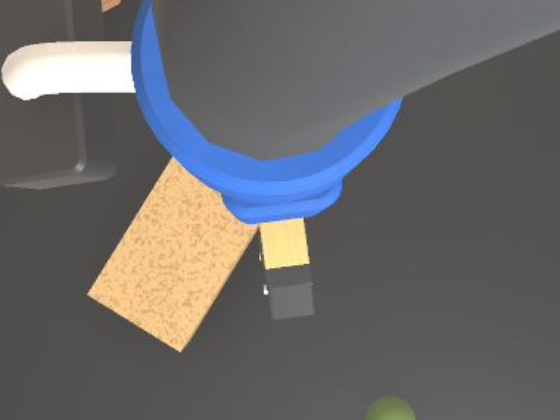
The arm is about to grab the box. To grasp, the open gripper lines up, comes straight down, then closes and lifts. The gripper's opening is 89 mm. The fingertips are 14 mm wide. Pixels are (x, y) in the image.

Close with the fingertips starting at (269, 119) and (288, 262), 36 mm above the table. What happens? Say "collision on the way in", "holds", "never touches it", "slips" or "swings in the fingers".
slips
